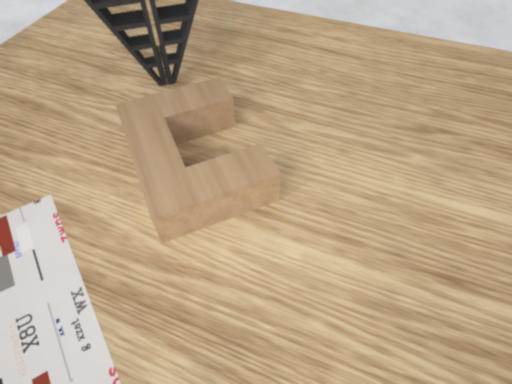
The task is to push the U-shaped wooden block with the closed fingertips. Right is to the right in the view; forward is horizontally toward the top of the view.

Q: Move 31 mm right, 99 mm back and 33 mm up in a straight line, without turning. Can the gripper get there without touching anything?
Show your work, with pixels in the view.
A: Path of the gripper's tip: (167, 83) to (187, 153)
Height above the table: 4 mm to 37 mm
After 31 mm, a finger hits the U-shaped wooden block at (184, 86).
Answer: No.
